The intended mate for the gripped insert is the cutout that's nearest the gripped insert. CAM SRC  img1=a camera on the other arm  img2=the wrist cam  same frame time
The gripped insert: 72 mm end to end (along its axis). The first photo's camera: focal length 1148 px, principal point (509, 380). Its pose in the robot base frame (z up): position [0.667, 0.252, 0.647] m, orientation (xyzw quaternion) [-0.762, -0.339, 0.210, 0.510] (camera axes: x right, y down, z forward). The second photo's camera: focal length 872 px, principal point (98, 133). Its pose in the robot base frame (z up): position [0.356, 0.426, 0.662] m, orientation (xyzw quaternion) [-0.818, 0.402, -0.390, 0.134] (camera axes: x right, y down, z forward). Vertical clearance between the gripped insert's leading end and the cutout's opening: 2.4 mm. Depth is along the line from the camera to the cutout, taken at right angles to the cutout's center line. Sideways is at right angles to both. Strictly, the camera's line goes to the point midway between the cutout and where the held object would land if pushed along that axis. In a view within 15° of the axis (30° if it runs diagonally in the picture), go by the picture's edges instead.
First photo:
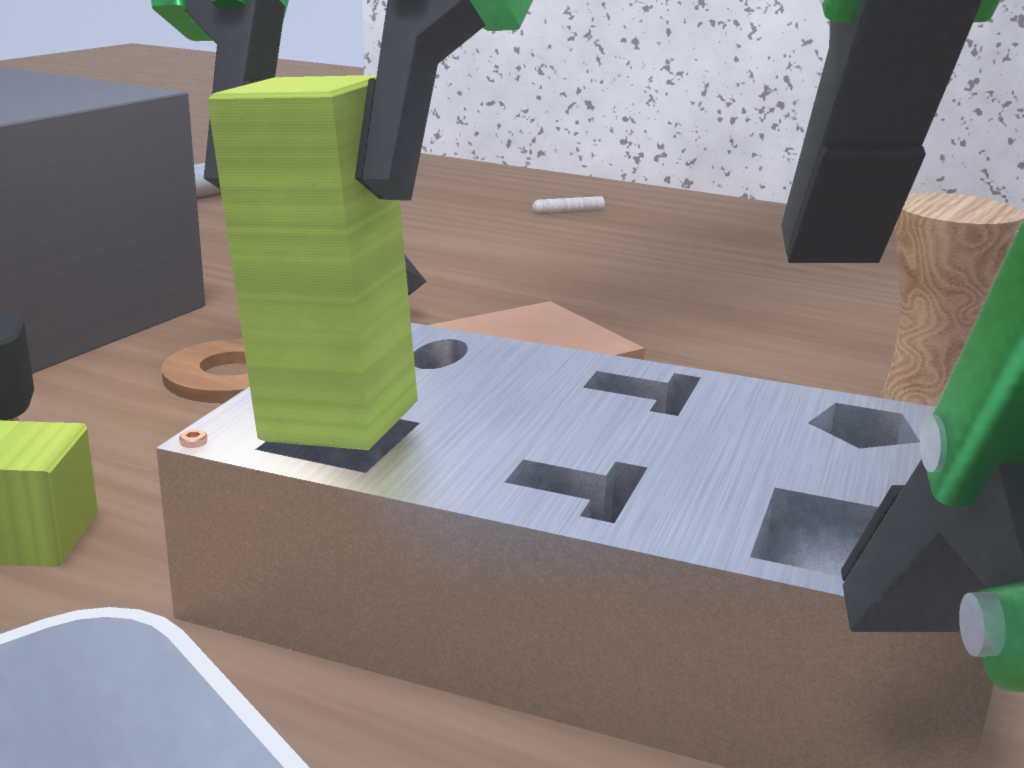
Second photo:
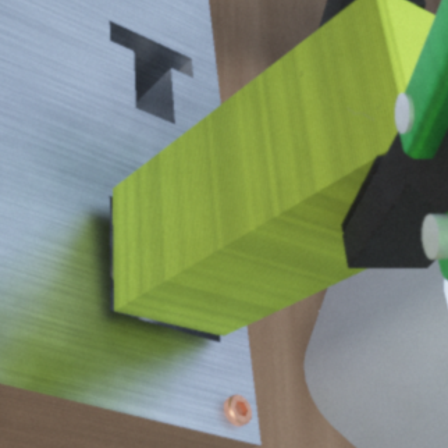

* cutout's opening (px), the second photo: (164, 268)
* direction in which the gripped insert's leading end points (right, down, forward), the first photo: [0.06, 0.93, 0.36]
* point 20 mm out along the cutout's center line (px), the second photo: (225, 222)
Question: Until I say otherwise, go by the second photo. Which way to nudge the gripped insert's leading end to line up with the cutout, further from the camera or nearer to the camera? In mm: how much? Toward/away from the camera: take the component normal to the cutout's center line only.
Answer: further, 1.4 mm
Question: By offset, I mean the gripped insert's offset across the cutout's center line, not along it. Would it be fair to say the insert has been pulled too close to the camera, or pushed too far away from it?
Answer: pulled
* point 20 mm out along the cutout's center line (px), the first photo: (336, 350)
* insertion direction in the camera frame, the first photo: [-0.03, 0.92, 0.39]
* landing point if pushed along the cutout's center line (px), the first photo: (340, 432)
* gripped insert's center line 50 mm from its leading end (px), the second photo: (345, 153)
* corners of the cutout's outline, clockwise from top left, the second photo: (109, 195), (210, 231), (220, 342), (110, 310)
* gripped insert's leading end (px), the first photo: (340, 422)
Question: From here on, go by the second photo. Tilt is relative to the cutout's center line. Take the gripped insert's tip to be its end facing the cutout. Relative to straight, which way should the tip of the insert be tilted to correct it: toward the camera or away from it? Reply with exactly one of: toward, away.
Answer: toward
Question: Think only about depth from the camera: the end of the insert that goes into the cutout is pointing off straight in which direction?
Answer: Away from the camera
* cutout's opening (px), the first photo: (339, 435)
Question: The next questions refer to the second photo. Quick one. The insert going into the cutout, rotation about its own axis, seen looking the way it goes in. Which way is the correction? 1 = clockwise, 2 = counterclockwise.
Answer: 1
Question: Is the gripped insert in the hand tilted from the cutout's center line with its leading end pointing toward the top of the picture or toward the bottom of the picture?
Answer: up
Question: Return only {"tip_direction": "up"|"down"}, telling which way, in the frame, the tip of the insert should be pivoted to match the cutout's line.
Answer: {"tip_direction": "down"}
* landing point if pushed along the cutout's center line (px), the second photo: (158, 268)
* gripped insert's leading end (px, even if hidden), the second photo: (165, 263)
